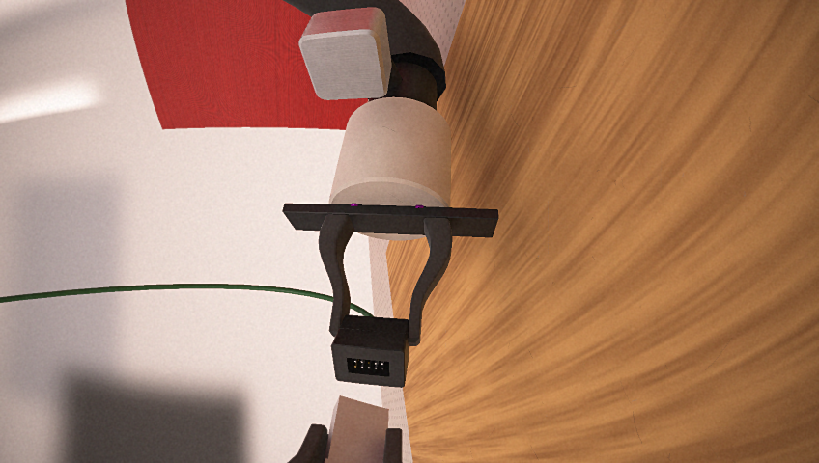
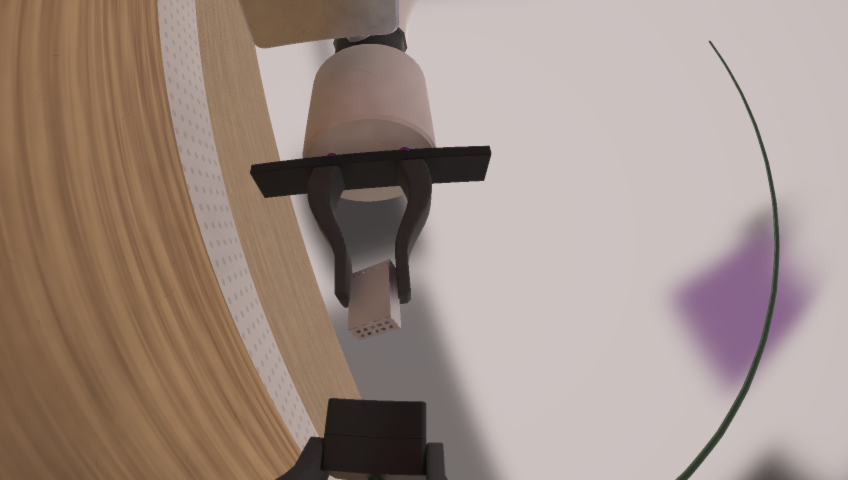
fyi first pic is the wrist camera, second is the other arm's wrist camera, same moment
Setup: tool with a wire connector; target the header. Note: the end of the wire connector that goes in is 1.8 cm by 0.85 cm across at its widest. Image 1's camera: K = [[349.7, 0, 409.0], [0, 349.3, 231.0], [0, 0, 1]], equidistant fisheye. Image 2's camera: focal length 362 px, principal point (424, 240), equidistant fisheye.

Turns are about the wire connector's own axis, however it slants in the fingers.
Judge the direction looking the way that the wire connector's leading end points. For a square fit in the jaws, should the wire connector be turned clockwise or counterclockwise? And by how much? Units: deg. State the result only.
Counterclockwise, 22.4 deg
